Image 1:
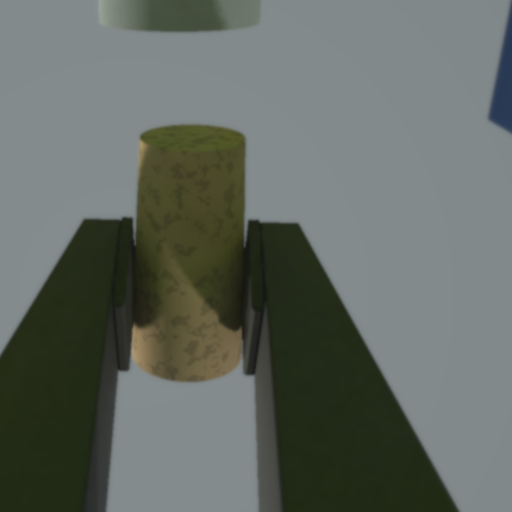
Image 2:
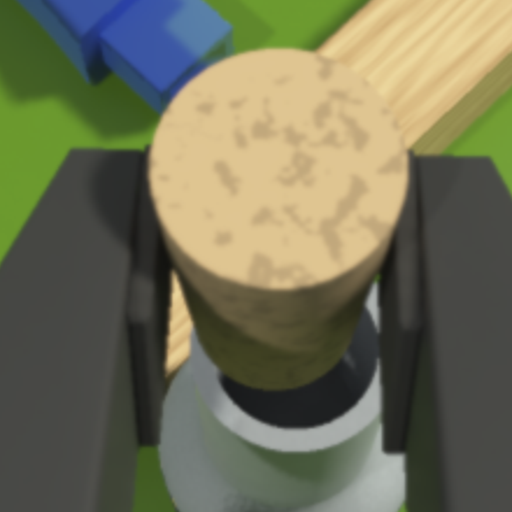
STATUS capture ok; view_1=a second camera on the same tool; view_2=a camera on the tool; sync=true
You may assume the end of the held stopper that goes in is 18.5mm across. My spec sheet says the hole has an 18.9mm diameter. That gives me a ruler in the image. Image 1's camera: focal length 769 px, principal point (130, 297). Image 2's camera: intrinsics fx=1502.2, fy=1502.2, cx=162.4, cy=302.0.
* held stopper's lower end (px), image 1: (192, 137)
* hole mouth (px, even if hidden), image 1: (179, 21)
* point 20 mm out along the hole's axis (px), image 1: (176, 152)
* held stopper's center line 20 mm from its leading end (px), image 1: (189, 253)
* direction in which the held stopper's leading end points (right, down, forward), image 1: [-0.01, -0.90, -0.44]
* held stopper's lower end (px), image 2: (274, 309)
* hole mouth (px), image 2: (294, 347)
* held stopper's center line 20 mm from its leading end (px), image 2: (275, 246)
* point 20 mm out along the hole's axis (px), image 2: (299, 296)
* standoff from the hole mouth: 17.2 mm
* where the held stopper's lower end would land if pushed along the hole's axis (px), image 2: (273, 352)
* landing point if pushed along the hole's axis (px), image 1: (195, 22)
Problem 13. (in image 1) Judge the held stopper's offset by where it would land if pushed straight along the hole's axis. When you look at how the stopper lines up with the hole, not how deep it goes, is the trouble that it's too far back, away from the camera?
No
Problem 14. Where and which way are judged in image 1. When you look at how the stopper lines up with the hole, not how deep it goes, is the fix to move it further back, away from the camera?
Yes
